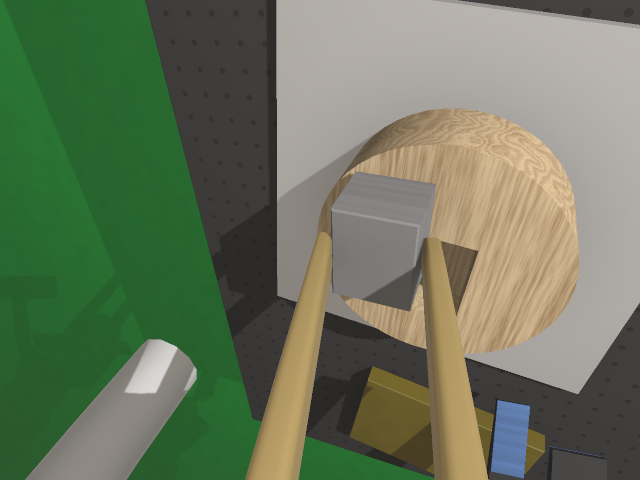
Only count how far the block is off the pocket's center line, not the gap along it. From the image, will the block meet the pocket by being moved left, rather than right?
No
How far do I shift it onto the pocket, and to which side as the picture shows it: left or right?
22.9 mm to the right
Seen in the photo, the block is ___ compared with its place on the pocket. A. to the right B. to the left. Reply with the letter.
B
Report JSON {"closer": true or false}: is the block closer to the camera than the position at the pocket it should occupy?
{"closer": true}
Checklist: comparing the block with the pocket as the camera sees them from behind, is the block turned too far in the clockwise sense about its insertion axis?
No
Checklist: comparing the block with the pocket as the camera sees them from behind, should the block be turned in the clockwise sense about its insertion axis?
Yes
